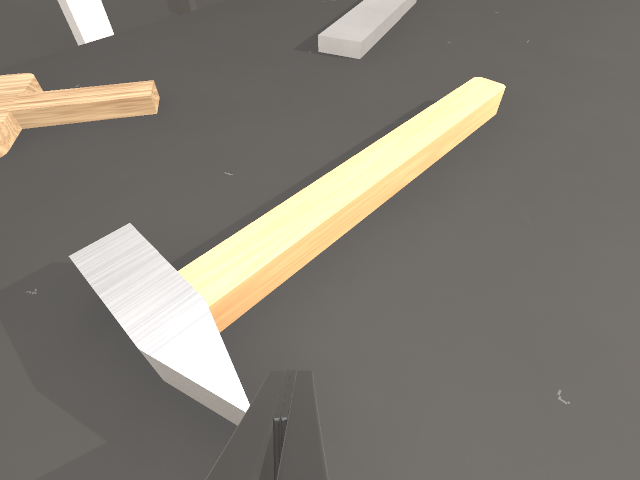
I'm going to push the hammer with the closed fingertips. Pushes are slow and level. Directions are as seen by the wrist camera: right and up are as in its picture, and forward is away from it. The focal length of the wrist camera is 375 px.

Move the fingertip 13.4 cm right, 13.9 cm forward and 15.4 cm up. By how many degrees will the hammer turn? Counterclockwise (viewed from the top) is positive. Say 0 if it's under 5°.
0

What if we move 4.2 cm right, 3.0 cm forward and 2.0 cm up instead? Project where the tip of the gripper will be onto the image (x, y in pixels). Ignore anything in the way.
(395, 316)

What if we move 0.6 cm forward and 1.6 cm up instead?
(292, 339)
